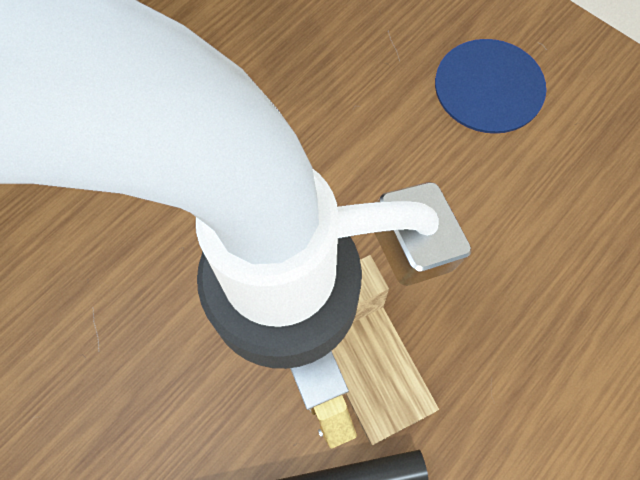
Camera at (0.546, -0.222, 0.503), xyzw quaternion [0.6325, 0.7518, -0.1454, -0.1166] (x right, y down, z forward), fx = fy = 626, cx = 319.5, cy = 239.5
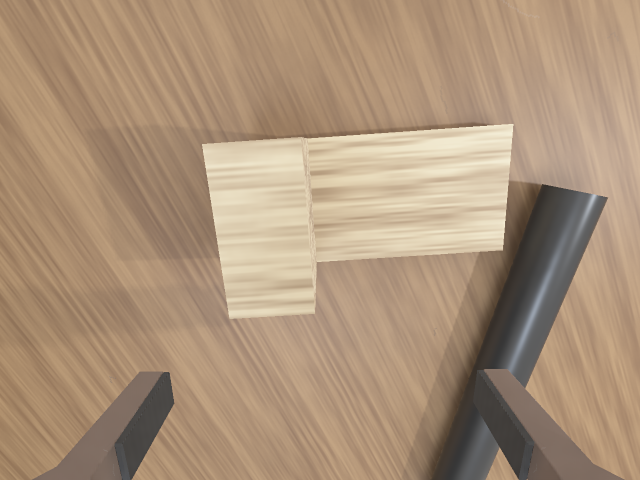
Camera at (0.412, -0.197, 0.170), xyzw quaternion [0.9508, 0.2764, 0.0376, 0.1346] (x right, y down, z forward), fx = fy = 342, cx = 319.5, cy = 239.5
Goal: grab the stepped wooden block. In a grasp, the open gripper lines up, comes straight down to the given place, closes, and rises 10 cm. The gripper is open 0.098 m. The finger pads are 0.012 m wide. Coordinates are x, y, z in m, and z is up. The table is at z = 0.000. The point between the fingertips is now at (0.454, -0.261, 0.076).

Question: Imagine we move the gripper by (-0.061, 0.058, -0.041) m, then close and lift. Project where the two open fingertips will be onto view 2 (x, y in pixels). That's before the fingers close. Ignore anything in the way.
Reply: (138, 127) and (400, 124)

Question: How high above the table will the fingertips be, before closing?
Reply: 0.035 m

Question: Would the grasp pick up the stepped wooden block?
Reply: No
